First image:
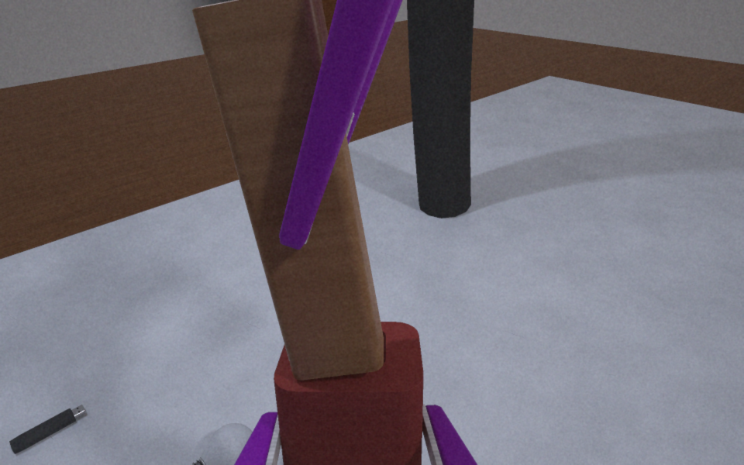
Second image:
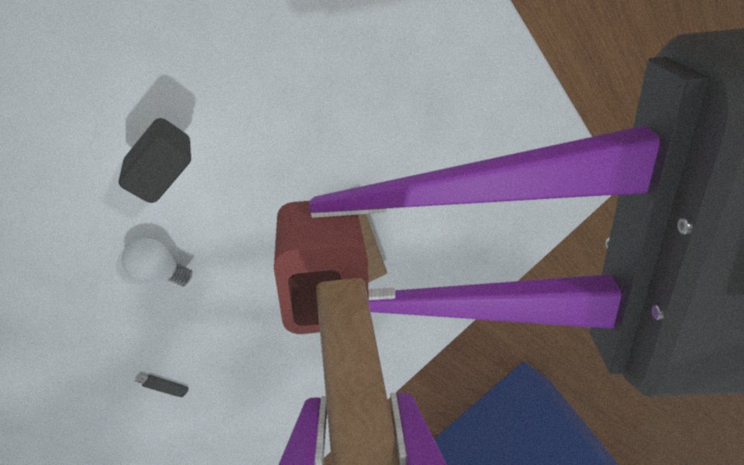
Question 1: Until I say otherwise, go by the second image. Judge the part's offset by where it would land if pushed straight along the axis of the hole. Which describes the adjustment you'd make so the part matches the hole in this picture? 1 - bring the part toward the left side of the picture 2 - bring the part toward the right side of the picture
1

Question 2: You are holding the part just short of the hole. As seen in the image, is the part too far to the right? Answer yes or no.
Yes

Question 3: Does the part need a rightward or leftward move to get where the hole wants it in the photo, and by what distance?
Leftward, 8.0 mm

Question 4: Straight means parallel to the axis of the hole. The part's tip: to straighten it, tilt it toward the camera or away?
Away, by 8°.

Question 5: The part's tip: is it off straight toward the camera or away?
Toward, by 8°.
